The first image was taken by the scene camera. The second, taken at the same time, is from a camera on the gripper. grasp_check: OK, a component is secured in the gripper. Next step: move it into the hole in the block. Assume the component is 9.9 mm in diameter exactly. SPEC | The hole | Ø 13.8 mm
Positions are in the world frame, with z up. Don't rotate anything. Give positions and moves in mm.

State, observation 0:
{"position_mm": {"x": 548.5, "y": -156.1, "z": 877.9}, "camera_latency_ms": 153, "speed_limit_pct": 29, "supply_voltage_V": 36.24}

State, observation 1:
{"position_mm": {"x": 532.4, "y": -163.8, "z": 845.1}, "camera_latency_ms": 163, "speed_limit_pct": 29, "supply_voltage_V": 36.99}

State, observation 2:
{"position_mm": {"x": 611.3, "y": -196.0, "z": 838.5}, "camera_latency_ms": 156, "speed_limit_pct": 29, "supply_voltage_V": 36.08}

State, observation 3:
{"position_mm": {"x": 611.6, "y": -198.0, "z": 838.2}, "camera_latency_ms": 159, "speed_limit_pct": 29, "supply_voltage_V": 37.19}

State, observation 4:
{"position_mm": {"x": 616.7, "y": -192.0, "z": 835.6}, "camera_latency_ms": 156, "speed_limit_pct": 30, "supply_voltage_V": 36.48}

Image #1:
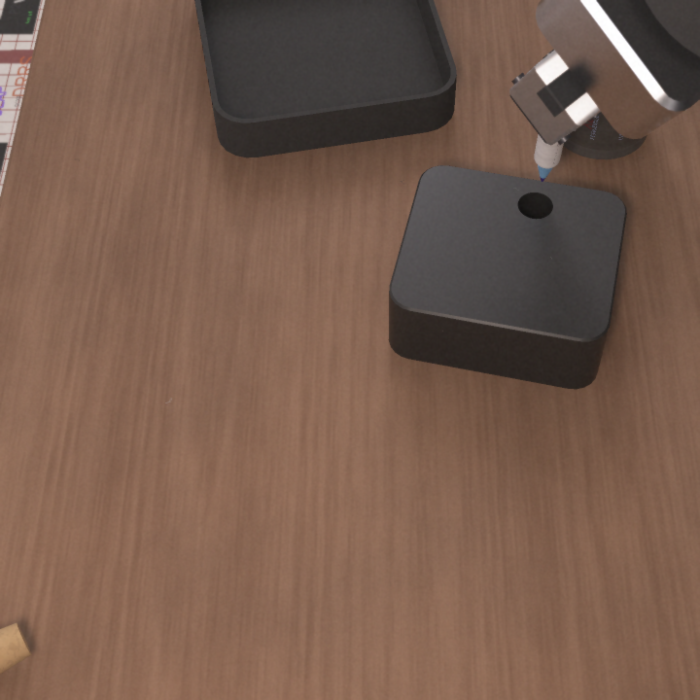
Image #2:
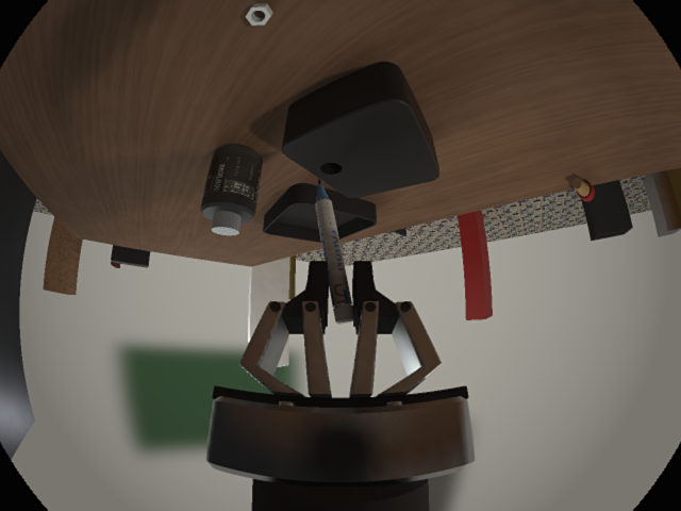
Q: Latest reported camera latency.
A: 156 ms
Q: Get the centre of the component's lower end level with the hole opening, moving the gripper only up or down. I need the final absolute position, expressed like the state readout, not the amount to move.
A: {"x": 616.7, "y": -192.0, "z": 830.2}
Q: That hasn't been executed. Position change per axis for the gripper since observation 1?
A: {"x": 84.3, "y": -28.2, "z": -9.5}
